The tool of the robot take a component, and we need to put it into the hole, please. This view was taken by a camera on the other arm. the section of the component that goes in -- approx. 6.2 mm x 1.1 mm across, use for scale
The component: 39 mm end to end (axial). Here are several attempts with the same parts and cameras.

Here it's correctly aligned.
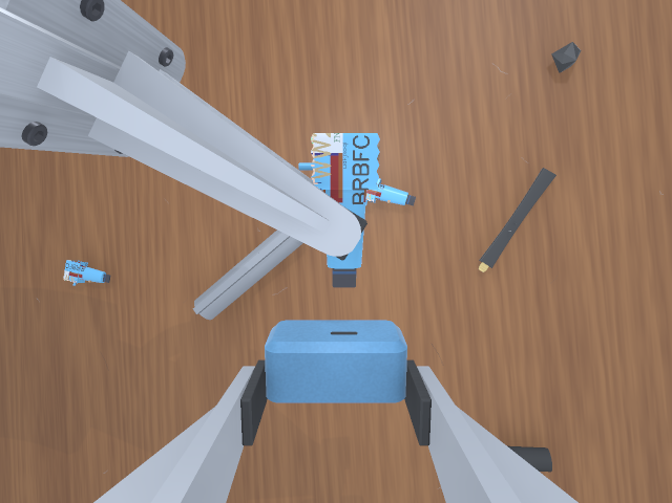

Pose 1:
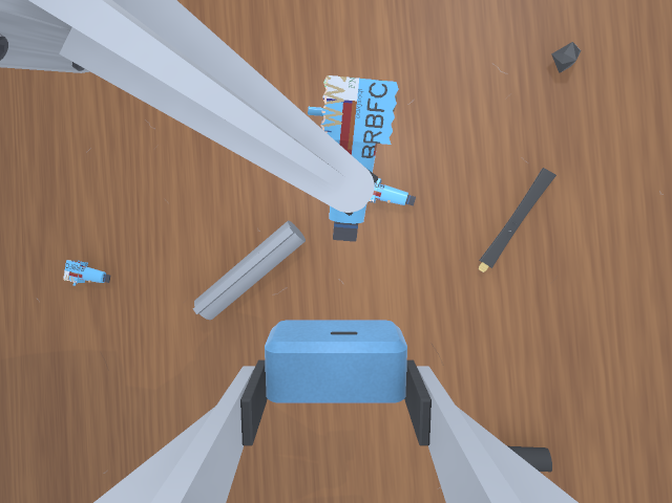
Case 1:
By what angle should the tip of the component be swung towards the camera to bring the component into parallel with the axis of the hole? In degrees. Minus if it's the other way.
10

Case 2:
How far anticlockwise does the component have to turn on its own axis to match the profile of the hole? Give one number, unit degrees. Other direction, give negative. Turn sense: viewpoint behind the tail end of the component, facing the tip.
-1
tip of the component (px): (344, 240)
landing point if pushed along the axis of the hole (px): (344, 331)

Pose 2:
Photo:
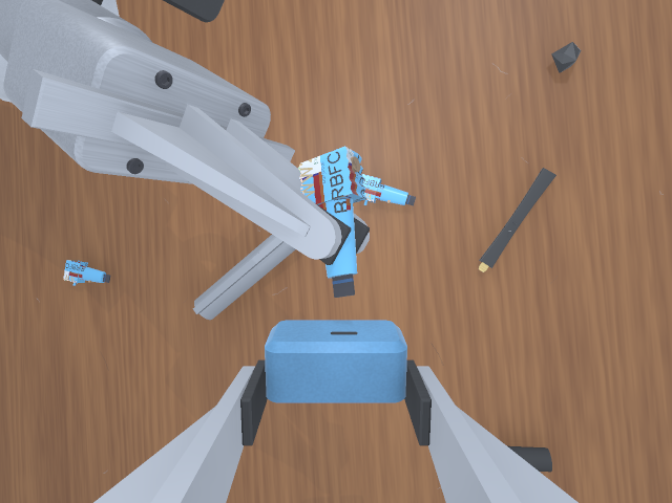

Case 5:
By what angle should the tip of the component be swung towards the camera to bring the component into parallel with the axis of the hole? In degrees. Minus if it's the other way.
-21

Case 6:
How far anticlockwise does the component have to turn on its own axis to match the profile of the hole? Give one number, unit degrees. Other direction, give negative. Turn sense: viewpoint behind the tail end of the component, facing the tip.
32
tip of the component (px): (344, 296)
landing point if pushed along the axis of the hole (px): (344, 333)

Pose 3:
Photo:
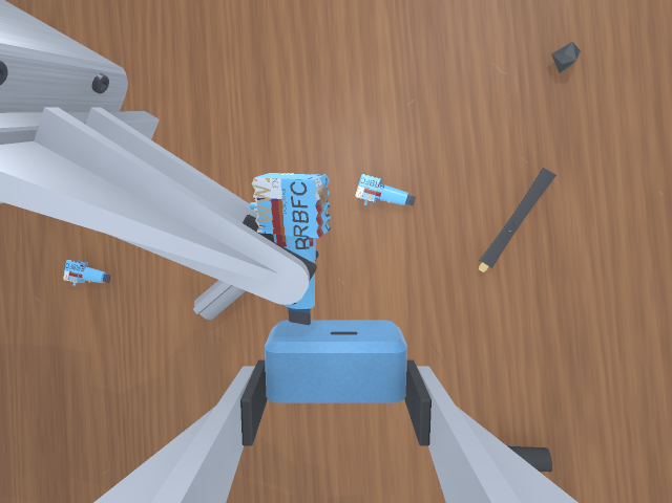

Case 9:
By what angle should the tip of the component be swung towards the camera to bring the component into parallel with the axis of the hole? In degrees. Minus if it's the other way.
9

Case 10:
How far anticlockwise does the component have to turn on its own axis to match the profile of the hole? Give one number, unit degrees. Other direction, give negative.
21
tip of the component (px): (299, 322)
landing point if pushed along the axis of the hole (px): (300, 334)

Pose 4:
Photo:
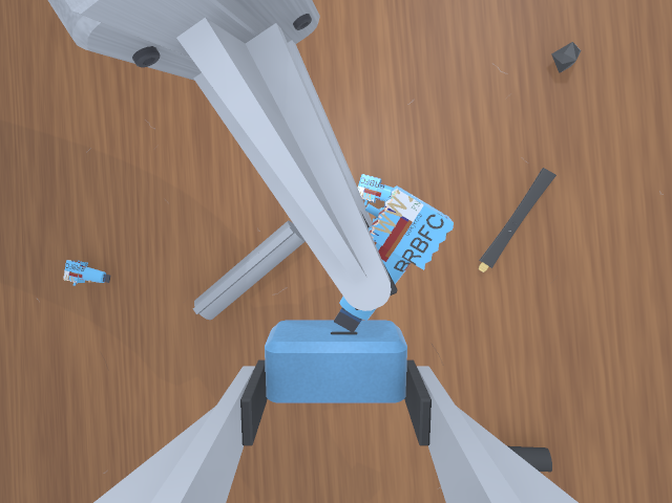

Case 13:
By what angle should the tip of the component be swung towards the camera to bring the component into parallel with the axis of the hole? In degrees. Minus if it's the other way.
8

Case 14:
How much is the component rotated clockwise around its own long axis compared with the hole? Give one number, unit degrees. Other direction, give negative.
4
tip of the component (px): (343, 326)
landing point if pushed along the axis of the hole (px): (343, 333)

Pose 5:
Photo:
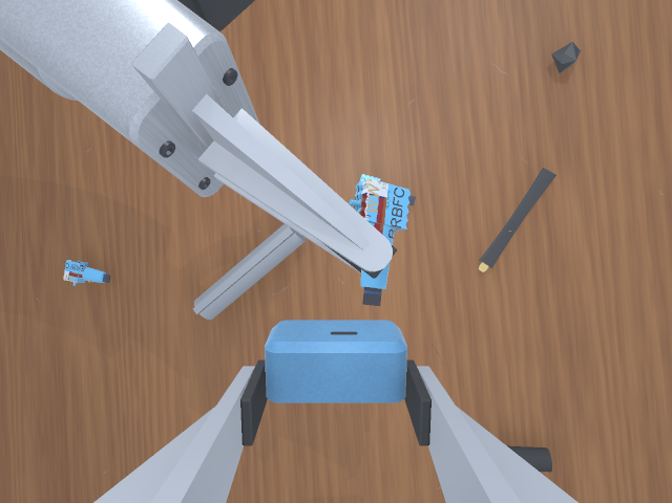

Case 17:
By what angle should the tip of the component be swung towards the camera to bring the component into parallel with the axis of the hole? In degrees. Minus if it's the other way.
-18

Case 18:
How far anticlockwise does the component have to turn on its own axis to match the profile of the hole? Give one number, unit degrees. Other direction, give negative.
-26
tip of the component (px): (371, 305)
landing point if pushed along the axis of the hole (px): (371, 310)

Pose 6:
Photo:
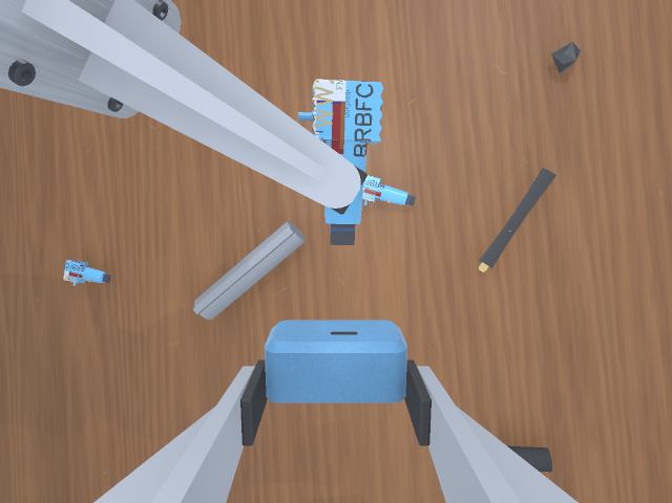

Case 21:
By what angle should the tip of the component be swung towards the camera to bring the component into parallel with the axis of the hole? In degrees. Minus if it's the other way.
-2

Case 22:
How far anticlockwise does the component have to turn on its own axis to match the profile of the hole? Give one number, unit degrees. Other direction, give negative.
-5
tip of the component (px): (342, 244)
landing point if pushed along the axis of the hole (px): (342, 335)
